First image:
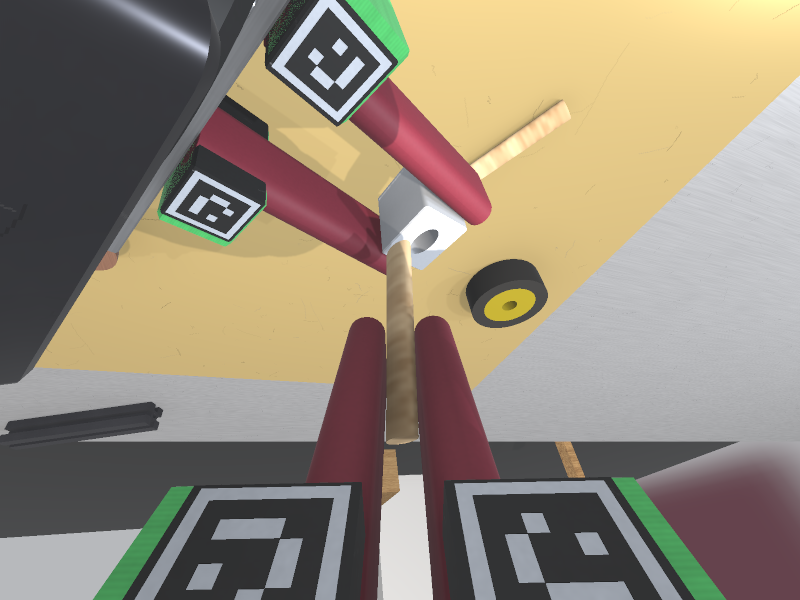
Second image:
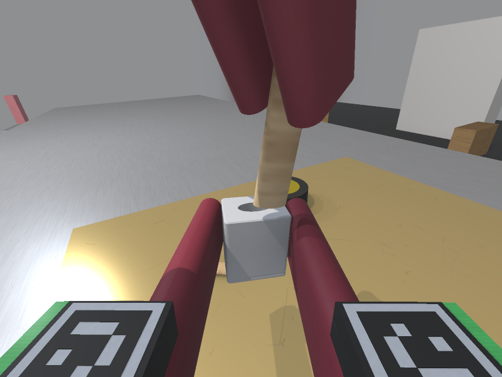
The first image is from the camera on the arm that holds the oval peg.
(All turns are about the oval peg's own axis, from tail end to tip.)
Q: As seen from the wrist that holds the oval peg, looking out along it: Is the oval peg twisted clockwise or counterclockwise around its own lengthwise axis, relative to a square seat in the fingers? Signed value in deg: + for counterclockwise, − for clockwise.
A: -28.2
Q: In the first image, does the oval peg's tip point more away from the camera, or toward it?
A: Away
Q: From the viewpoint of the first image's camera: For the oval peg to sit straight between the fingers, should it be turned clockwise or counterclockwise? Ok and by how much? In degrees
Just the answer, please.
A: Counterclockwise, 28.2°
